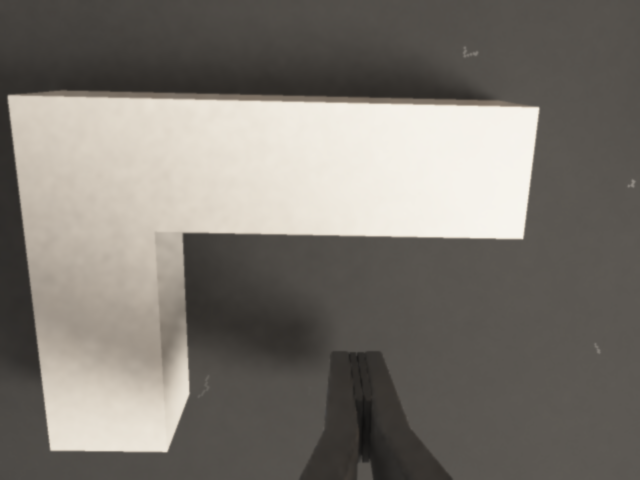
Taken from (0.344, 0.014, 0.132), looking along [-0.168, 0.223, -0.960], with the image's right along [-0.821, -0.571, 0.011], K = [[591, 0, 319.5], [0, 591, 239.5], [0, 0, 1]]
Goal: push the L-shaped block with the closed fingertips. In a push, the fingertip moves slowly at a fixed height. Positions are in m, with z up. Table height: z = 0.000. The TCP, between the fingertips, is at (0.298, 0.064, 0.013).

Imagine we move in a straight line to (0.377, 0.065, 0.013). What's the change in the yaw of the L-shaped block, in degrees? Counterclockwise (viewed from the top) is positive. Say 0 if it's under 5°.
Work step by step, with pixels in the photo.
The push goes from (355, 380) to (35, 186).
In the photo, it goes mostly left.
The center of mass is at (221, 218).
The push's line passes below the center of mass.
Pushing left, below the center of mass, turns it clockwise.
Answer: -27
